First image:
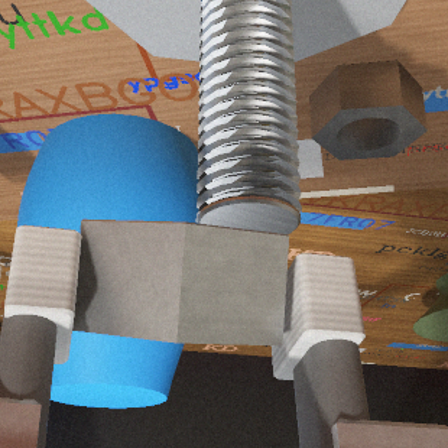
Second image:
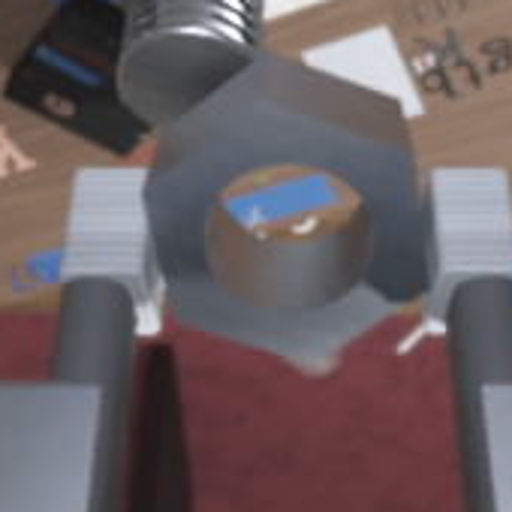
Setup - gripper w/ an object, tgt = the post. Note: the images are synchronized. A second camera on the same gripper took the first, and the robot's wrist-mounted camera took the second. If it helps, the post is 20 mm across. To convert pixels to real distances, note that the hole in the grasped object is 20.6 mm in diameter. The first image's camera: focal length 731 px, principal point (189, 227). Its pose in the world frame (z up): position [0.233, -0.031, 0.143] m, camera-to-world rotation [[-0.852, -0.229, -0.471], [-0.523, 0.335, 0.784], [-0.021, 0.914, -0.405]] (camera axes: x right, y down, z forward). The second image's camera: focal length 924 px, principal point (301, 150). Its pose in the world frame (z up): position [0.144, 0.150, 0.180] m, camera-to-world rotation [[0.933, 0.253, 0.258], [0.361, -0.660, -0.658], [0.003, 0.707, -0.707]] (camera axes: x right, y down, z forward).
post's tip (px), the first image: (248, 224)
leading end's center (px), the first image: (185, 230)
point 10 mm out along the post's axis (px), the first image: (249, 275)
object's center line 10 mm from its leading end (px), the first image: (180, 291)
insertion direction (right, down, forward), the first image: [0.02, -0.91, 0.40]
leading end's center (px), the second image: (291, 177)
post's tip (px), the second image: (188, 86)
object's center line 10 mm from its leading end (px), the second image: (289, 213)
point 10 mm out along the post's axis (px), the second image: (182, 138)
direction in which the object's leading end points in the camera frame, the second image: [0.00, -0.43, 0.90]
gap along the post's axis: 7.1 mm
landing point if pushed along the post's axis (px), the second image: (291, 140)
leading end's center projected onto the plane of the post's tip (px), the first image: (186, 192)

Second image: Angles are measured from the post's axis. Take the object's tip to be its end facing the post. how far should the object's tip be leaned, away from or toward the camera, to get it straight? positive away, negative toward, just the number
-20°

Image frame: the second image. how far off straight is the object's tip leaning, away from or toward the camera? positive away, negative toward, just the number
+20°

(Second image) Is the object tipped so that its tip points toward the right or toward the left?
Its tip points toward the right.

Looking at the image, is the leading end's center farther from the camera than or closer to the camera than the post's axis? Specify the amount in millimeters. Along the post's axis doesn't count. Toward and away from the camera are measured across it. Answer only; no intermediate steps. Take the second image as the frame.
9.0 mm farther
